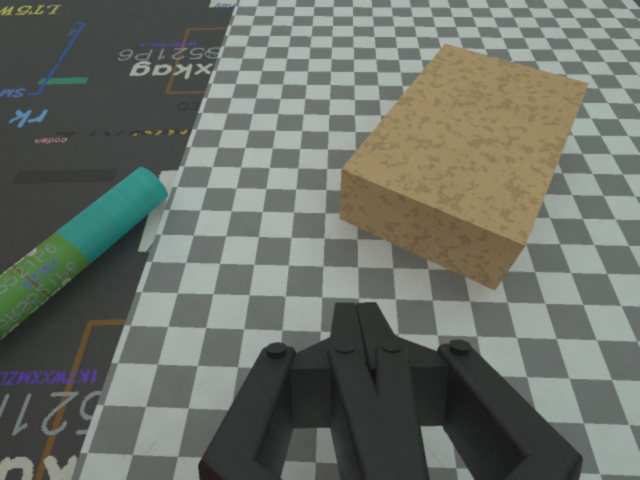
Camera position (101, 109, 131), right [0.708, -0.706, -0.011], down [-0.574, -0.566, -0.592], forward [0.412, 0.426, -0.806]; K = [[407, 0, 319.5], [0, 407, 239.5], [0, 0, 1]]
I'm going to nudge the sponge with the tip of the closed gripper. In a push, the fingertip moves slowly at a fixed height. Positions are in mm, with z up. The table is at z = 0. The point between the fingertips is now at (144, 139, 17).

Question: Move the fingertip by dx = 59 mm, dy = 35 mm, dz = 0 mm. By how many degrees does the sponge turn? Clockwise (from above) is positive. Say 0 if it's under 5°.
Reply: 14

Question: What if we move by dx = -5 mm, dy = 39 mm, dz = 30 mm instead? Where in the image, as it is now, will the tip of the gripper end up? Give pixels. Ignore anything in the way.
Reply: (244, 196)

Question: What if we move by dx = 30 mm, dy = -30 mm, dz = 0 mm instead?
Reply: (499, 325)

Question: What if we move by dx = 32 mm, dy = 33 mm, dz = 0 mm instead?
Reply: (348, 208)
